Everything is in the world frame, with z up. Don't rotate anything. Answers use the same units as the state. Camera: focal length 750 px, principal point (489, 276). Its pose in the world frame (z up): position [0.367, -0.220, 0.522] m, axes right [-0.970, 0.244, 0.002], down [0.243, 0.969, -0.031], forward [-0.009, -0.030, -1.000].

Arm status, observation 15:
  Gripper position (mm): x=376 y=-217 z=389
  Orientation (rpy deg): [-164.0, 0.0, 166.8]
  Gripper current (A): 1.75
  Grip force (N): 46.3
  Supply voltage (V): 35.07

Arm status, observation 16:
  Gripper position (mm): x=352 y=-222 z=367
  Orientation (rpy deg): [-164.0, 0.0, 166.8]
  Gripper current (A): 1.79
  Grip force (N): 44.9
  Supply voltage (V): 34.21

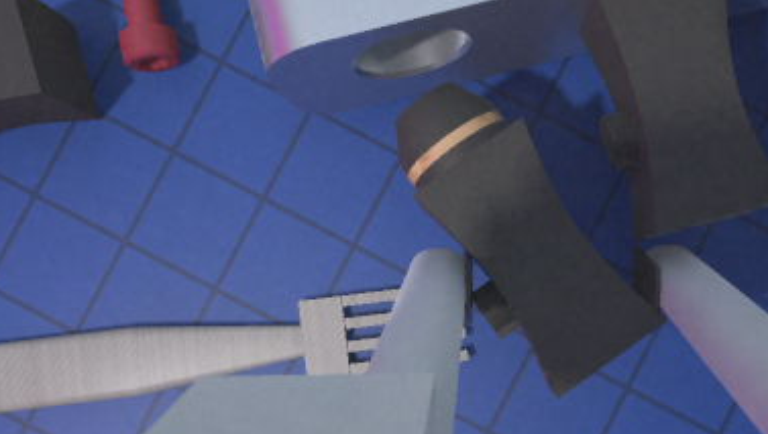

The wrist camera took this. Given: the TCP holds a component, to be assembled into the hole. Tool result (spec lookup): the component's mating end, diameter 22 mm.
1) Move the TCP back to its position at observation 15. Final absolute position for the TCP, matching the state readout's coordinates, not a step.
x=376 y=-217 z=389
